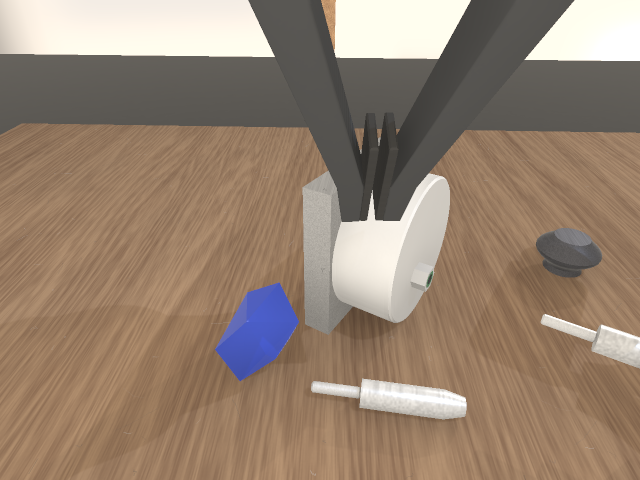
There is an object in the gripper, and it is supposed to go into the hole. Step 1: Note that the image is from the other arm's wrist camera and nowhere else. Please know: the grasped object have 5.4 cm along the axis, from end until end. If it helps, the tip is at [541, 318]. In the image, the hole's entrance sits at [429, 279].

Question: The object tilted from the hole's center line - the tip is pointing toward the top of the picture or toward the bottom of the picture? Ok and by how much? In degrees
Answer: 0°
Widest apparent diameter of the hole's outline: 11 px
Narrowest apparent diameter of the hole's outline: 2 px
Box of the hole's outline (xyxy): [427, 274, 431, 284]
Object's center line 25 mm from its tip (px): [619, 345]
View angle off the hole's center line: 78°
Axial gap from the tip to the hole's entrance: 44 mm
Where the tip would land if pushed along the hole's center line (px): [429, 279]
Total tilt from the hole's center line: 0°
